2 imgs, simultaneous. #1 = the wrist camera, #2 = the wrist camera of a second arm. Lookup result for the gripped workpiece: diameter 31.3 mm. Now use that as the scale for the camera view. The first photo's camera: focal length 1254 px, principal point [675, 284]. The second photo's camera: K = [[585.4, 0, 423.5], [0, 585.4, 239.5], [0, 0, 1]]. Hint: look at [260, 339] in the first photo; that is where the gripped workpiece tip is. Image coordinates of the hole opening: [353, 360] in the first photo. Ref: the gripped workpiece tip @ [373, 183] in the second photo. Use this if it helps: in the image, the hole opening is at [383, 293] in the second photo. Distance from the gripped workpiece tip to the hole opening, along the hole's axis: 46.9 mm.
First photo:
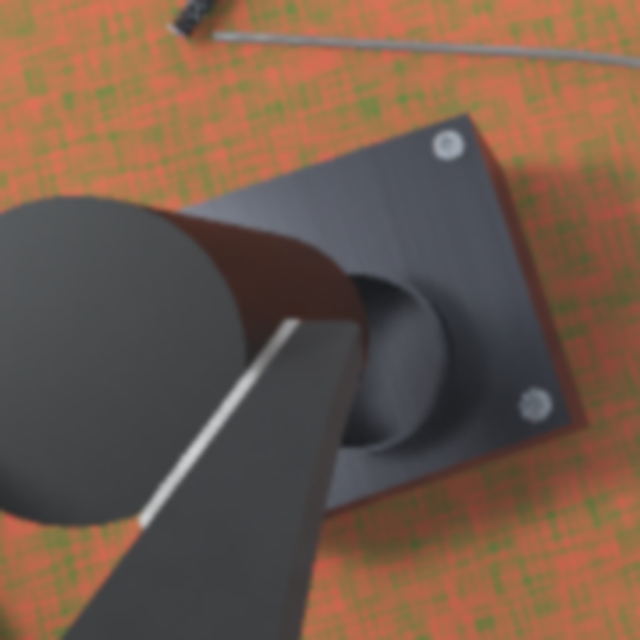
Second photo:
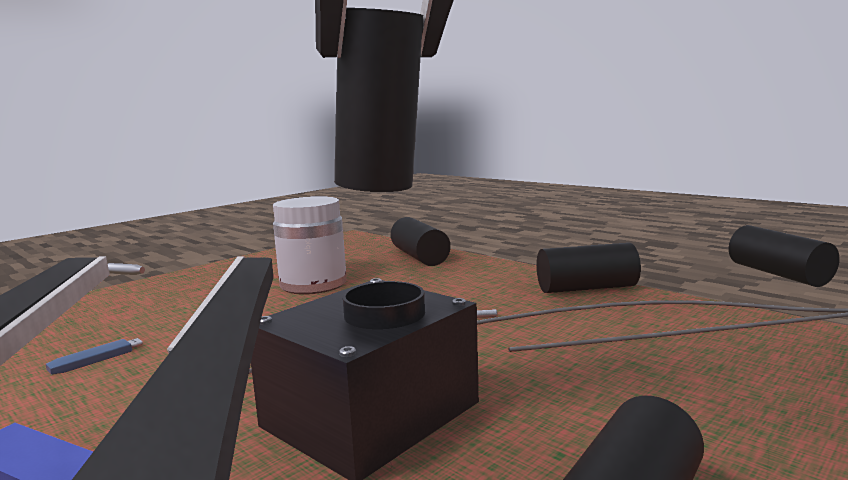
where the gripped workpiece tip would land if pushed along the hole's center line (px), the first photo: [344, 361]
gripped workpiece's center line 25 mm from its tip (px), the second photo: [376, 120]
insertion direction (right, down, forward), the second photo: [0.04, 0.97, 0.23]
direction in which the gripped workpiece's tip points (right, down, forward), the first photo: [-0.06, 0.01, 1.00]
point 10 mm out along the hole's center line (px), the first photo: [338, 356]
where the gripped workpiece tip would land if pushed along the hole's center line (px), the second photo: [380, 294]
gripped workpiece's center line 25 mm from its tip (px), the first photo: [206, 346]
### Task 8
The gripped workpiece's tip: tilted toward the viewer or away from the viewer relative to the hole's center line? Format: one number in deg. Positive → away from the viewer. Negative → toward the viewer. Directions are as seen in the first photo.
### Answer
5
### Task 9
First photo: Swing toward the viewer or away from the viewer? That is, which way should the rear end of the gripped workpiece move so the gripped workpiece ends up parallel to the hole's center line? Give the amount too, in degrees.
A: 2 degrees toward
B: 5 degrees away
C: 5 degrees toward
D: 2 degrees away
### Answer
B
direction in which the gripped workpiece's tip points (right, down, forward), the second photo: [-0.07, 0.95, 0.30]
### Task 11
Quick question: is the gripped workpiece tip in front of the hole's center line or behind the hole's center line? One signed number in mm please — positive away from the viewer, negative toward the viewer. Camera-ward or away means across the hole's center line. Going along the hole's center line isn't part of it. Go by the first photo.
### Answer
1.4
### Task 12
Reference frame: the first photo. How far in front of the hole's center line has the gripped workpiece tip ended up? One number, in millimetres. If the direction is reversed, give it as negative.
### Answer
-1.4
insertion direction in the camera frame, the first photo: [0.00, 0.13, 0.99]
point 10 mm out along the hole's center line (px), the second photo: [382, 270]
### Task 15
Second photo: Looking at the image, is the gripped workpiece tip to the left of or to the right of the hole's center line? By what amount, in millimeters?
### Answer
left, 1.3 mm
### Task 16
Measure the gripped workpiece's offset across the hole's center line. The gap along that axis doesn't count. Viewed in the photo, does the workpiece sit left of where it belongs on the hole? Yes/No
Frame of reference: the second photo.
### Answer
Yes
